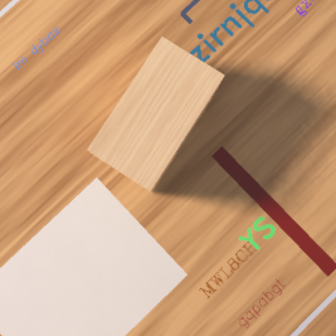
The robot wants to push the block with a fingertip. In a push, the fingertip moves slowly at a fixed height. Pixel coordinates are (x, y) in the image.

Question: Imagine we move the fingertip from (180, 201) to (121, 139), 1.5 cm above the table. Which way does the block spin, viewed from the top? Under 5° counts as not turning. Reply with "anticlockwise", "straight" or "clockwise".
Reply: clockwise
